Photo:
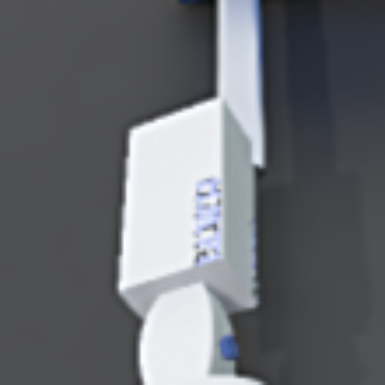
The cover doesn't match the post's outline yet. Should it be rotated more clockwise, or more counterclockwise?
It should be rotated more clockwise.

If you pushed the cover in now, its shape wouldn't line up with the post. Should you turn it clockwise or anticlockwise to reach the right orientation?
Turn it clockwise.

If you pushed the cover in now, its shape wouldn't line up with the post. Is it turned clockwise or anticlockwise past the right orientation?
It's turned anticlockwise past it.

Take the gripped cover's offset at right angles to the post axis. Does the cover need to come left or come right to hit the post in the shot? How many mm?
Right, 5.7 mm

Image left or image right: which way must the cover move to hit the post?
Image right

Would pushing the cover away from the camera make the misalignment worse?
No

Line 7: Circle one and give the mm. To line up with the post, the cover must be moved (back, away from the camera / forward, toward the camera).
Back, away from the camera, 6.3 mm
